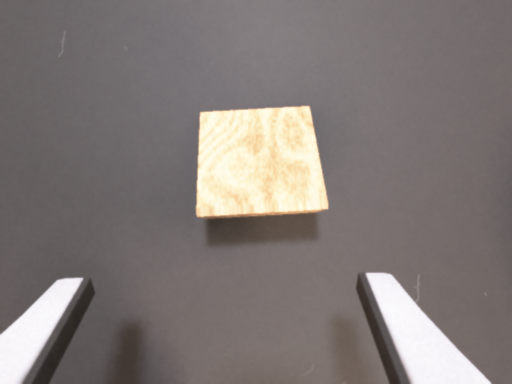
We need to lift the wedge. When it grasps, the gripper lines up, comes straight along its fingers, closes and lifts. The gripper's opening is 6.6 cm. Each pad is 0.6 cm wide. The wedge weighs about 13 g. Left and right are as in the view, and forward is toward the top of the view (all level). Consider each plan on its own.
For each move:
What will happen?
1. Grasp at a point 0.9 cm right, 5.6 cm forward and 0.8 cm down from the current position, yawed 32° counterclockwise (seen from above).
The fingers miss it, and close on air.
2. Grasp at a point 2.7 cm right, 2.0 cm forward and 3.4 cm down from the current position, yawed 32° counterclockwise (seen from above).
A finger catches its edge, and pushes it aside.
